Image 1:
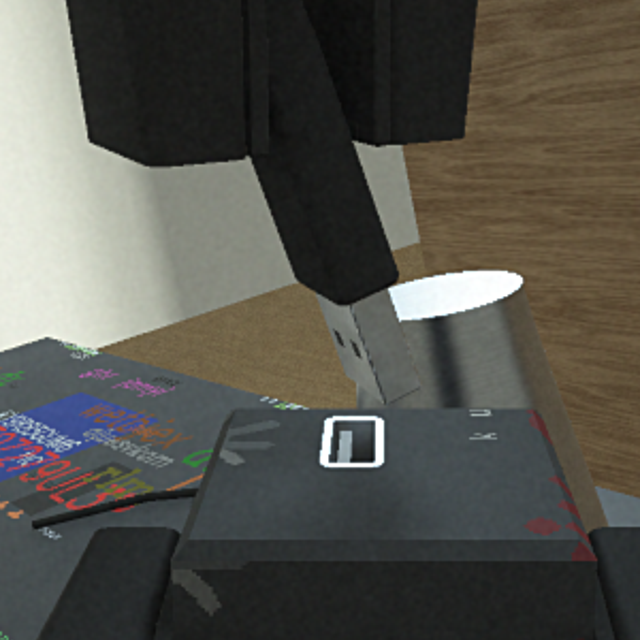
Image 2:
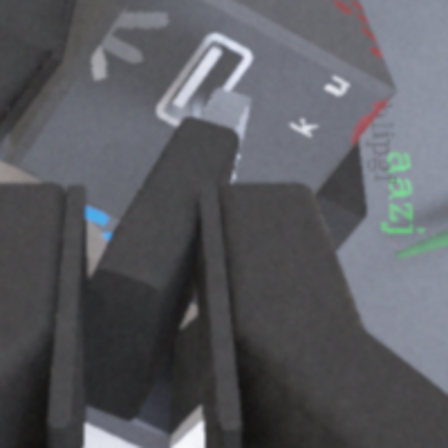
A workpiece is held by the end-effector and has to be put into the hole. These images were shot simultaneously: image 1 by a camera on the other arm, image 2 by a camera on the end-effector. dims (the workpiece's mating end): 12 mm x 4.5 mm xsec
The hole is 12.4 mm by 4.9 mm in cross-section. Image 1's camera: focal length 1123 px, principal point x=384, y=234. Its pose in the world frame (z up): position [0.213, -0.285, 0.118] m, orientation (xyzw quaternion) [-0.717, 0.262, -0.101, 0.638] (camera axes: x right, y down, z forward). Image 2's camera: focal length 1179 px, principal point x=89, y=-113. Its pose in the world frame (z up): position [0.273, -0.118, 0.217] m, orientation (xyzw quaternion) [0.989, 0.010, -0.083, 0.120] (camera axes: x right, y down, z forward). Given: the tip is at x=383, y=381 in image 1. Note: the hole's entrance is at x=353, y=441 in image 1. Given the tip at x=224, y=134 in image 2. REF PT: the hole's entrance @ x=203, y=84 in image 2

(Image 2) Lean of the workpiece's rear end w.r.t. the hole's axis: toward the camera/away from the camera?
toward

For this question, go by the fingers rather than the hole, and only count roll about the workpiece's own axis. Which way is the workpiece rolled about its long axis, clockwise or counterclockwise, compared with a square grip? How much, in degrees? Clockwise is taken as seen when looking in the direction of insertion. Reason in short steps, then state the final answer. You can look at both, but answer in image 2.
Across its tip, its midline runs from x=207, y=129 to x=242, y=140
Square in the fingers, that would run from x=206, y=132 to x=242, y=137
So it's rolled about 10° clockwise
=> clockwise, 10°

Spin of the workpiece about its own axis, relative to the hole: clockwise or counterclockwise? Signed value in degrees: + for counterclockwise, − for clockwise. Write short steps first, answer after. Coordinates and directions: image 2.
Across its tip, its midline runs from x=207, y=129 to x=242, y=140
Matched to the hole, that would run from x=209, y=123 to x=239, y=145
So it's rolled about 22° counterclockwise
=> 22

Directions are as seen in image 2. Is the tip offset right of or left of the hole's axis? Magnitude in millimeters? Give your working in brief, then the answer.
Tip at x=224, y=134, hole at x=203, y=84
Gap along the axis ≈ 7.3 mm
Pushed straight in, it lands at x=219, y=103
Its miss has a component of 13.7 px right
Scale that way ≈ 7.83 px/mm
Offset = 13.7 / 7.83 = 1.7 mm
=> right, 1.7 mm

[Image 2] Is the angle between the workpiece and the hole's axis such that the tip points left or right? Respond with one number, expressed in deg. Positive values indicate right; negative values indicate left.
17

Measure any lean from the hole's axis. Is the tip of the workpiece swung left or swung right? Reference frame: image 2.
It's swung right.

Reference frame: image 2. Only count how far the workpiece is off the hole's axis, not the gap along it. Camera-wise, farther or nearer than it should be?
Farther

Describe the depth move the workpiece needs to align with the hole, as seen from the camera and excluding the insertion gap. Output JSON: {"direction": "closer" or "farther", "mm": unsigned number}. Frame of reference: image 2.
{"direction": "closer", "mm": 3.1}

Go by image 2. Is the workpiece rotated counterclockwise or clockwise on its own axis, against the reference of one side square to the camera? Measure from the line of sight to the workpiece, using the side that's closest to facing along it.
counterclockwise
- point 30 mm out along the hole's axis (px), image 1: x=351, y=170
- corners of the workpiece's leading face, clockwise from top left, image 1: x=345, y=376, x=380, y=359, x=423, y=387, x=385, y=406
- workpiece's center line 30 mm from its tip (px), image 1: x=288, y=120
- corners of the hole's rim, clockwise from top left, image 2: x=213, y=38, x=246, y=56, x=193, y=128, x=161, y=111
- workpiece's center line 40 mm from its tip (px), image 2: x=124, y=326
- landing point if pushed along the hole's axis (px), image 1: x=383, y=445
